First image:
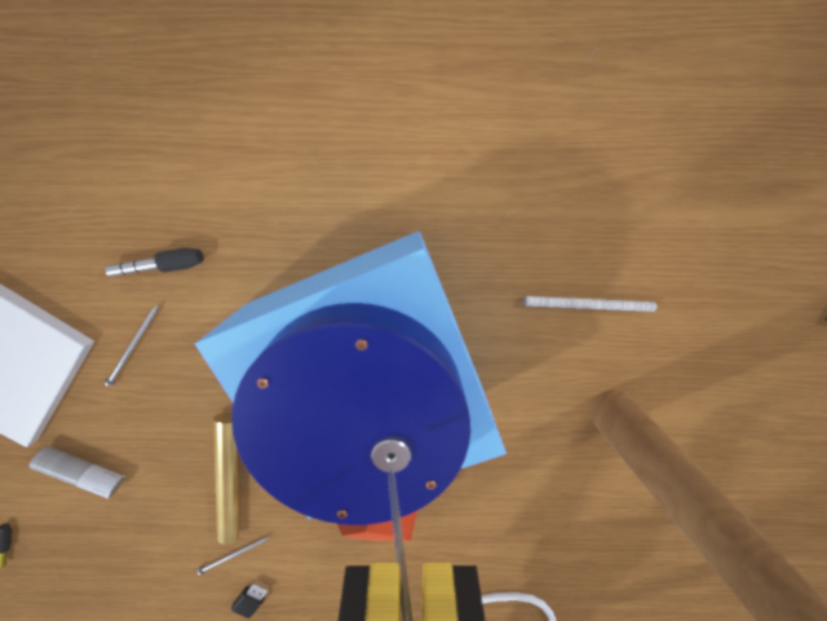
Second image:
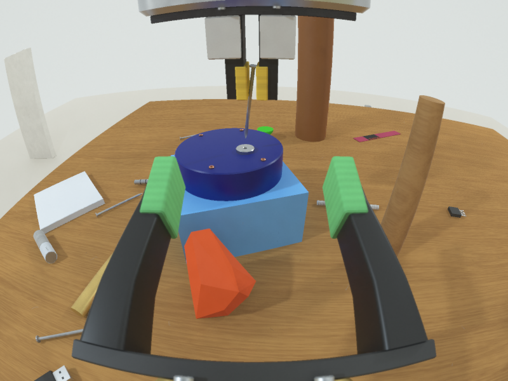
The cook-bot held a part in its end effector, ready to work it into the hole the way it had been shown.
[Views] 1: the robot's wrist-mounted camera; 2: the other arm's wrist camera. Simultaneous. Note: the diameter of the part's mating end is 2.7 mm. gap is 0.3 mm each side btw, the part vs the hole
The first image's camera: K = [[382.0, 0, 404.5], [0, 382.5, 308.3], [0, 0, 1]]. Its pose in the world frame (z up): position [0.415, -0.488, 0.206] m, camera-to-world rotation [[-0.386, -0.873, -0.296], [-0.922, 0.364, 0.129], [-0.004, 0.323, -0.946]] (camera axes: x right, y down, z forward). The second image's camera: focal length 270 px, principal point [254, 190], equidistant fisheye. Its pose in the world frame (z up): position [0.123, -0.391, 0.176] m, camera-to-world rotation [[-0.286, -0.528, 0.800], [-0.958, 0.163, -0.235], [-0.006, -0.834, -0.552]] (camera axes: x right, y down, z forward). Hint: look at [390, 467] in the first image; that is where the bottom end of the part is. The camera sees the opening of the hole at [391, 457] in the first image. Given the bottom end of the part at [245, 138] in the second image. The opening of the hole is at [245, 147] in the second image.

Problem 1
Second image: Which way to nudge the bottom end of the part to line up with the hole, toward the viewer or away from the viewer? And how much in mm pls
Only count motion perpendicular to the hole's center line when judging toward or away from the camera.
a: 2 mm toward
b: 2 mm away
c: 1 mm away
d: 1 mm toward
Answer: a
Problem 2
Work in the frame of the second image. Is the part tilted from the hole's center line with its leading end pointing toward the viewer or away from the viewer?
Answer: away
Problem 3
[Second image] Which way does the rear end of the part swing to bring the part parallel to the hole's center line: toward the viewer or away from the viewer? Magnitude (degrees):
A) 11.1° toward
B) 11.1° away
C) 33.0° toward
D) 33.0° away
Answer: B
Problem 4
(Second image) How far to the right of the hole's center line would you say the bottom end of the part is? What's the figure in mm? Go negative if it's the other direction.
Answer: 0
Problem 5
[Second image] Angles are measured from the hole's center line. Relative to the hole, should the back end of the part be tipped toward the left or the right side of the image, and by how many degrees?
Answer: Toward the left side, 6.0 degrees
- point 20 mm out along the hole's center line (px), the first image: [388, 497]
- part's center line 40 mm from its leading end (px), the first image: [403, 587]
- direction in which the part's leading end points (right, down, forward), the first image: [-0.13, -0.48, 0.87]
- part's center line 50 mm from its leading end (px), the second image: [251, 82]
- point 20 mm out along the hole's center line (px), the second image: [244, 125]
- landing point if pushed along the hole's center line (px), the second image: [245, 146]
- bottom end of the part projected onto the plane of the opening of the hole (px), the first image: [391, 453]
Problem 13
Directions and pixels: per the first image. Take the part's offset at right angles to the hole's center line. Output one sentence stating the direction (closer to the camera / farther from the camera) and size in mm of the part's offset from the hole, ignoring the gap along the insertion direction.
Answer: The part is 2 mm closer to the camera.
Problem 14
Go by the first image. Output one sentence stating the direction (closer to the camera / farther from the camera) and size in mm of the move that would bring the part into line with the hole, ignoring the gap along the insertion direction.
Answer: Move it 2 mm farther from the camera.
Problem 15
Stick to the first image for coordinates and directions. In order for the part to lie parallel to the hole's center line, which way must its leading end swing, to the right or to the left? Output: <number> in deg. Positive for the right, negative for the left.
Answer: 8.1
